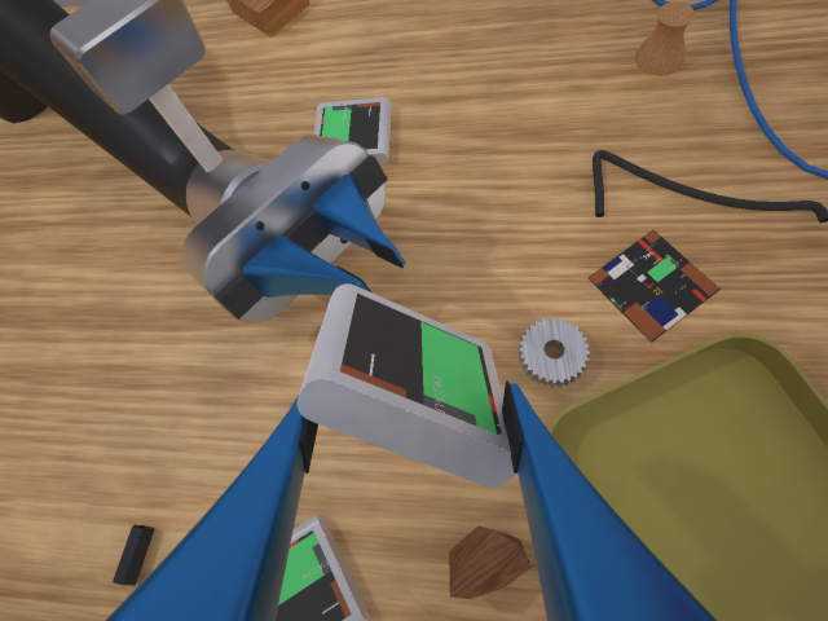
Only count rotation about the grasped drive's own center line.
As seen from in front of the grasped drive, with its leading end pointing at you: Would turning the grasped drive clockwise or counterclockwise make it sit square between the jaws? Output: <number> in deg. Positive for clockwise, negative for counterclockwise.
+26
